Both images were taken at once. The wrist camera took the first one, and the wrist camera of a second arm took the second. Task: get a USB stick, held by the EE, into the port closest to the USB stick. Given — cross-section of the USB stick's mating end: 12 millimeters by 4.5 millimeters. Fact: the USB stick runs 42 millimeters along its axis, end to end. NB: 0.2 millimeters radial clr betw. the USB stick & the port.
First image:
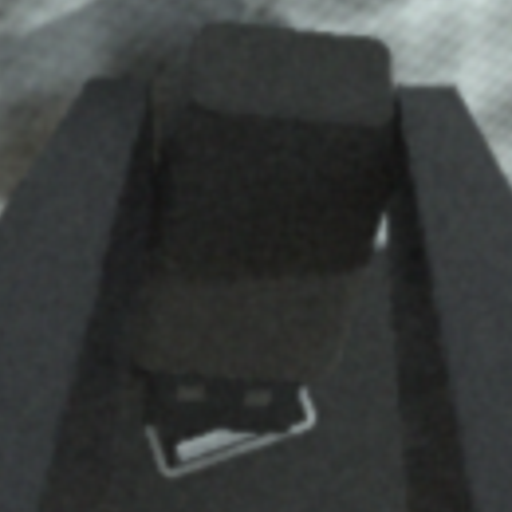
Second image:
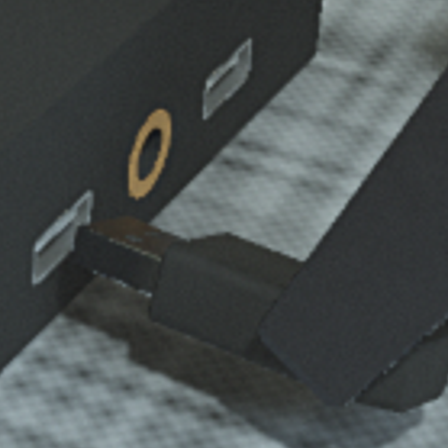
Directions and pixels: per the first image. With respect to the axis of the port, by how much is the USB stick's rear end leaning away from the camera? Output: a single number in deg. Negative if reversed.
1
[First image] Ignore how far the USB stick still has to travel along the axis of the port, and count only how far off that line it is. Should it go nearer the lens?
No
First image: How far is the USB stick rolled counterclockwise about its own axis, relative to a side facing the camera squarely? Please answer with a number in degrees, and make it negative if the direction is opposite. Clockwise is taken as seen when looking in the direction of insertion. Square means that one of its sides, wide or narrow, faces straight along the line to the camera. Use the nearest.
9
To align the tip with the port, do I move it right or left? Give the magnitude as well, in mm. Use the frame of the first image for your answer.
1 mm right
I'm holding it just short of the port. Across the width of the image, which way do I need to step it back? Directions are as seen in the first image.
To the right.
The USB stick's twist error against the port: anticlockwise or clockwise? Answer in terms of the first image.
The twist error is clockwise.
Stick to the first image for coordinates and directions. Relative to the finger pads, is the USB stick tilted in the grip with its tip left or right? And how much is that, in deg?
7° left
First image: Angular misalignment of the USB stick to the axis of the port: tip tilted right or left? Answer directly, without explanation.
left
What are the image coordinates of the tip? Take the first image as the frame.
(217, 407)
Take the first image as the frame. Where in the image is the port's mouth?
(230, 419)
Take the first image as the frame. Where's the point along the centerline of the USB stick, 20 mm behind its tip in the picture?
(249, 266)
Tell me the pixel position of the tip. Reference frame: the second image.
(97, 238)
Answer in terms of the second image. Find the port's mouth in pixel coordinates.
(62, 237)
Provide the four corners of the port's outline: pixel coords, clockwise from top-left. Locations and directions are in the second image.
(36, 244), (89, 194), (86, 230), (34, 281)
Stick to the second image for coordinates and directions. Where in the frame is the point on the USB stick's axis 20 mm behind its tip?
(248, 299)
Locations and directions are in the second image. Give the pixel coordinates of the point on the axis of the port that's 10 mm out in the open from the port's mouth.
(139, 264)
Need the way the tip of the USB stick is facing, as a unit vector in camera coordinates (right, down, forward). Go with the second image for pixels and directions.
[-0.81, -0.33, 0.48]
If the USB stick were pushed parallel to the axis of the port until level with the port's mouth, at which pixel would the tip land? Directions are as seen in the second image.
(68, 228)
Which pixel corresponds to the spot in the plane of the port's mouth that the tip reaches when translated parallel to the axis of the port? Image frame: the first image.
(216, 430)
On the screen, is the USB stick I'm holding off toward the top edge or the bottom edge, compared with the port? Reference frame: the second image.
top
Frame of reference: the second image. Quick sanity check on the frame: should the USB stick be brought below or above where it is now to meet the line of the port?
Below
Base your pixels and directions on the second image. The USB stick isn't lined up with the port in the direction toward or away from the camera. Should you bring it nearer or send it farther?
Nearer
